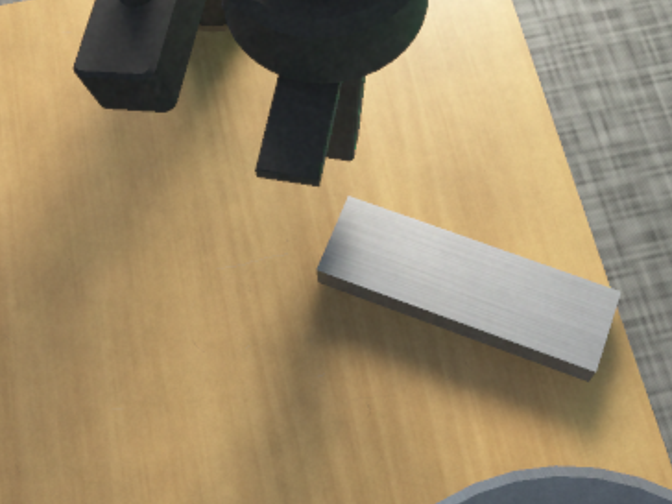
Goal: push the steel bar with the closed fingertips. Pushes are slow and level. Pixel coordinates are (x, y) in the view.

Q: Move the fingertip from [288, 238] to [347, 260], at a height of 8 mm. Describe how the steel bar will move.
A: It slides along with almost no turn.
